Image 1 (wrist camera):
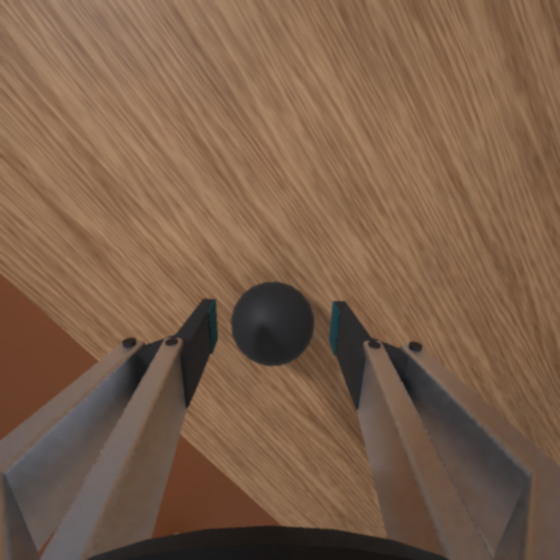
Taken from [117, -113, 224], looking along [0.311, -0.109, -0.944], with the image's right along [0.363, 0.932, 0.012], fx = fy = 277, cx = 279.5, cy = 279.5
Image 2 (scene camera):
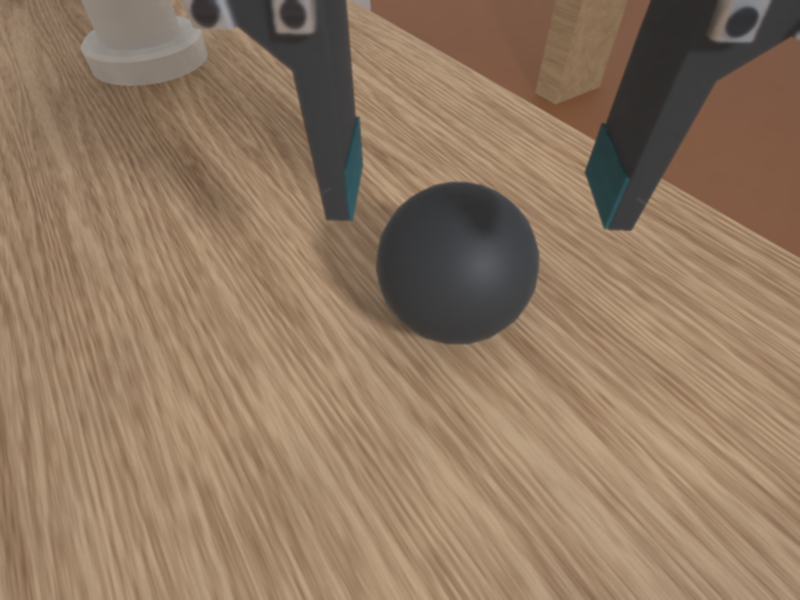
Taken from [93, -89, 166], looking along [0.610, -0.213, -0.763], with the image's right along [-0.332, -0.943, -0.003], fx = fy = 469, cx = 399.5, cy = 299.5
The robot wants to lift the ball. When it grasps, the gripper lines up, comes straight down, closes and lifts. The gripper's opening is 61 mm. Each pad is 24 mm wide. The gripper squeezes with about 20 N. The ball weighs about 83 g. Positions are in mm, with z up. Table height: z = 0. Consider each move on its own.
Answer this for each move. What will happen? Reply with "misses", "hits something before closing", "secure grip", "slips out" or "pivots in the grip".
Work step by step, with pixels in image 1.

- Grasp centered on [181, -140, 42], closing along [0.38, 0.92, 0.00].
Open fingertips: [231, 287] and [317, 288]
Their height above the table: 42 mm
Way in: clear.
The fingers overlap it by 14 mm from their tips.
They meet a corner or a slope.
That's too steep for friction to hold.
Answer: slips out

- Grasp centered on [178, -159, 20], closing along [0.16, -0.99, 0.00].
Open fingertips: [219, 301] and [284, 263]
Their height above the table: 20 mm
Way in: clear.
The fingers overlap it by 36 mm from their tips.
They meet a corner or a slope.
That's too steep for friction to hold.
Answer: slips out
